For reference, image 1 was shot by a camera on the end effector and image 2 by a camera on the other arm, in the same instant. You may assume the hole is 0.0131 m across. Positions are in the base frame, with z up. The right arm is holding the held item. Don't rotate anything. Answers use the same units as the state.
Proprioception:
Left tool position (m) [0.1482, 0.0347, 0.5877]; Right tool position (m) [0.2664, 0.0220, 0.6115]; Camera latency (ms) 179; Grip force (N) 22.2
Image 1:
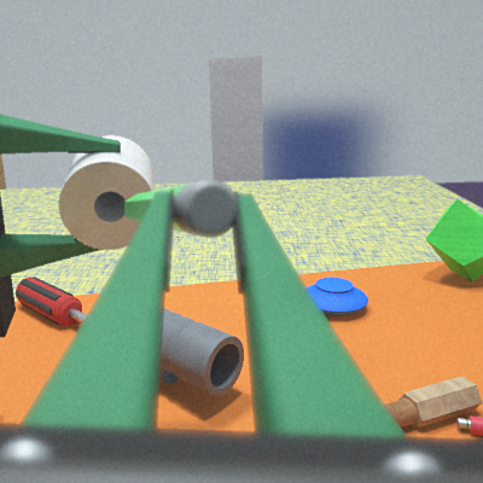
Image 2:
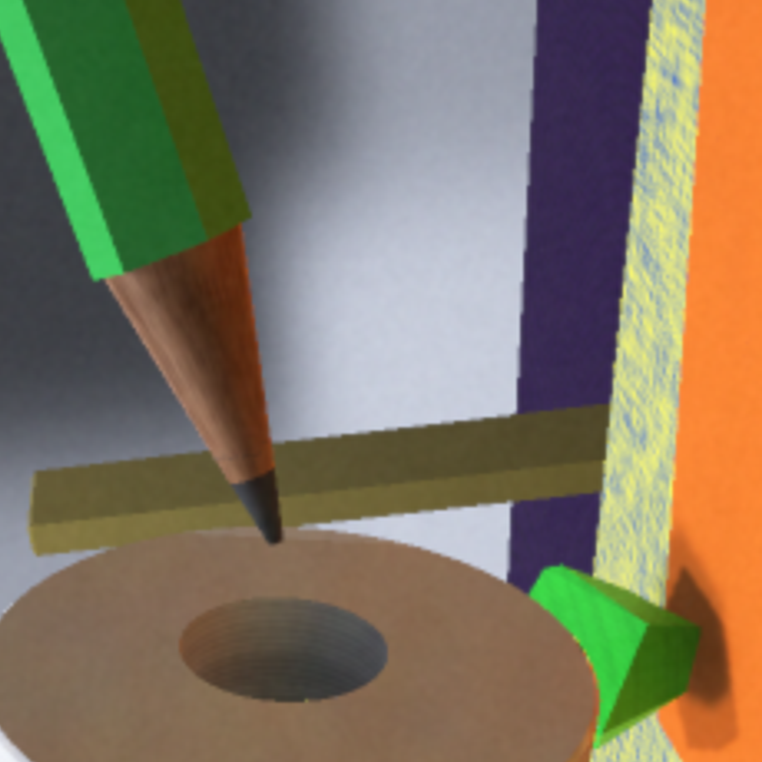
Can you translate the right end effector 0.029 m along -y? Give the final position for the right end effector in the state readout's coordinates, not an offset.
[0.2664, -0.0070, 0.6115]
